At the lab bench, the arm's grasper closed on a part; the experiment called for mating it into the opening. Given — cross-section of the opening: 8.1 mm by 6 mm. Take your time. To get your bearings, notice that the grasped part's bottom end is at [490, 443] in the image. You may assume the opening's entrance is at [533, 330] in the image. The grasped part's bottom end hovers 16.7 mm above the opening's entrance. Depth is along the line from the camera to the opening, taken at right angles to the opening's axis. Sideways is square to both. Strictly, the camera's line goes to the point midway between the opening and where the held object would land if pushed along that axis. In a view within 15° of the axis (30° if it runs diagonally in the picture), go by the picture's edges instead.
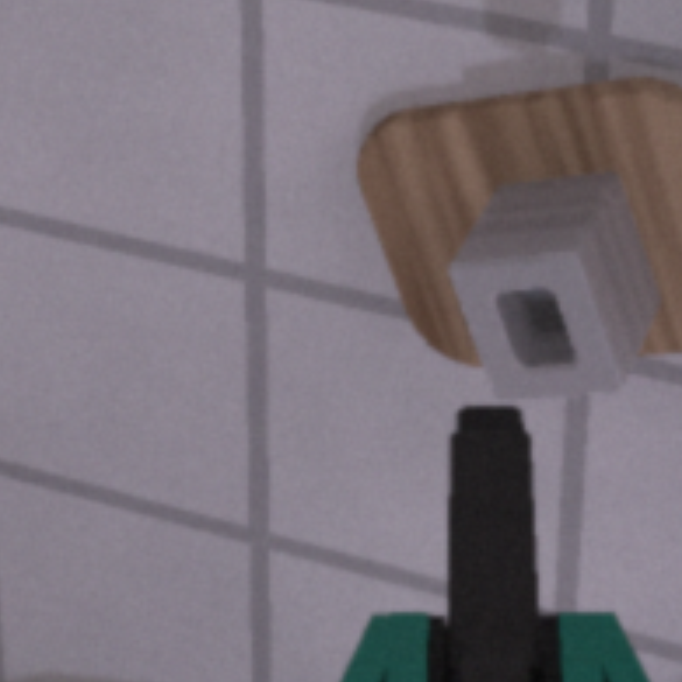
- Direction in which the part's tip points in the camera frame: [0.03, -0.33, 0.94]
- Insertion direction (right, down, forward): [0.35, -0.40, 0.85]
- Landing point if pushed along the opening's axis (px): [548, 330]

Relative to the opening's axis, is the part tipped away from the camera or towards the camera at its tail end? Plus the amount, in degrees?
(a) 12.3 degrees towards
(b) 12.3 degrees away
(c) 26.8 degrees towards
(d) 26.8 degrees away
a

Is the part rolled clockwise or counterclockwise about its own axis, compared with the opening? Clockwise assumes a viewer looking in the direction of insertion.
Clockwise
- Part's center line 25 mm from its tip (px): [493, 635]

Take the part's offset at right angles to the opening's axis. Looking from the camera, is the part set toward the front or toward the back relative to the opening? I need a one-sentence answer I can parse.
It is set toward the front.

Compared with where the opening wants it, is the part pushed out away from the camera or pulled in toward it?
Pulled in
